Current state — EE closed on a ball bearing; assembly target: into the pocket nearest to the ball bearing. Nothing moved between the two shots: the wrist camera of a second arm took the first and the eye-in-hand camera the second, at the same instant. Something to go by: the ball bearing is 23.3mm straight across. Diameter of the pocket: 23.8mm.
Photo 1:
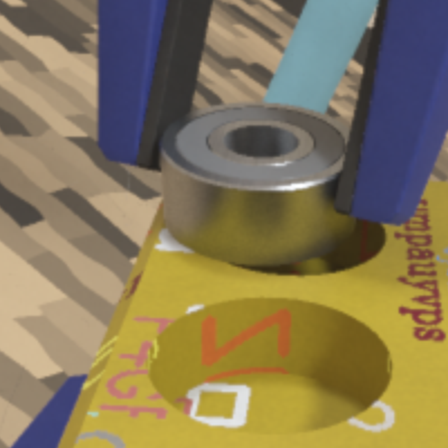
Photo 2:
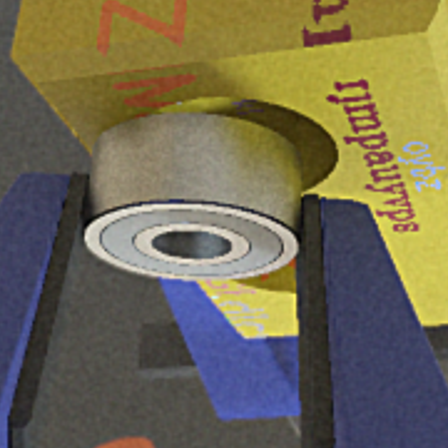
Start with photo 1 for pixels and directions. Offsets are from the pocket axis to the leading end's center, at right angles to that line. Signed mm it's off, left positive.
3.6 mm

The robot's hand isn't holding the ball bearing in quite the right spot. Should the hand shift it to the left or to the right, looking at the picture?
It should shift it to the right.

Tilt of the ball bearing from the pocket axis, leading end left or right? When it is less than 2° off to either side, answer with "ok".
ok

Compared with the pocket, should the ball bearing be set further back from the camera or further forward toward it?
Further forward

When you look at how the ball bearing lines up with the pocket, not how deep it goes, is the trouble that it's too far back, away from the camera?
Yes

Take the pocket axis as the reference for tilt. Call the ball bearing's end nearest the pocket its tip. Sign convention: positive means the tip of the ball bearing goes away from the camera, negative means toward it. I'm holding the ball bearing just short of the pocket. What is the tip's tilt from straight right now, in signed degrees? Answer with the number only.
4

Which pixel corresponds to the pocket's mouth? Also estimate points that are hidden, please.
(290, 228)

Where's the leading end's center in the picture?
(261, 214)

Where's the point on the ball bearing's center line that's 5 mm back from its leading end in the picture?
(261, 178)

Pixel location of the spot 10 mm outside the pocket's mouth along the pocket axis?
(293, 152)

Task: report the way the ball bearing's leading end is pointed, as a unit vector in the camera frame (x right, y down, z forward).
[-0.08, 0.82, 0.57]

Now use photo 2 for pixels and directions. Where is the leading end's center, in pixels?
(197, 161)

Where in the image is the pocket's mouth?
(232, 154)

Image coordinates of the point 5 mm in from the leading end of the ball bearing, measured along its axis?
(194, 203)

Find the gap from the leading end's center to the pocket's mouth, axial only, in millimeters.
1.1 mm

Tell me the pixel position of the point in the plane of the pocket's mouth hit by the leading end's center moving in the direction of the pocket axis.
(198, 153)

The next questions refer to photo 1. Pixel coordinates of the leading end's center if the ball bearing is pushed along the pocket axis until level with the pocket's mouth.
(261, 222)

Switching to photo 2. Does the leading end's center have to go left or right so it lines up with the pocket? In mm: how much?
right, 3.8 mm

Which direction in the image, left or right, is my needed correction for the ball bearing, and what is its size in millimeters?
Right, 3.8 mm
